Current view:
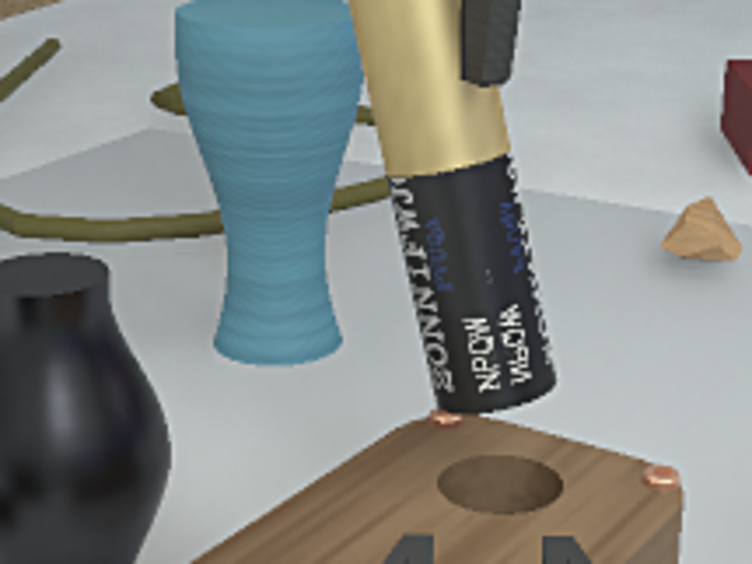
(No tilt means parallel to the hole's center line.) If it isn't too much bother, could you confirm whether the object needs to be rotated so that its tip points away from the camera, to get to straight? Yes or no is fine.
Yes
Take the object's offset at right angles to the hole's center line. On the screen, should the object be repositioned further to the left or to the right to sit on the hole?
It should be repositioned further to the right.
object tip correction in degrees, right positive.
-13
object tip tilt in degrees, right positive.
13
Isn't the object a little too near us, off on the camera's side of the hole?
No
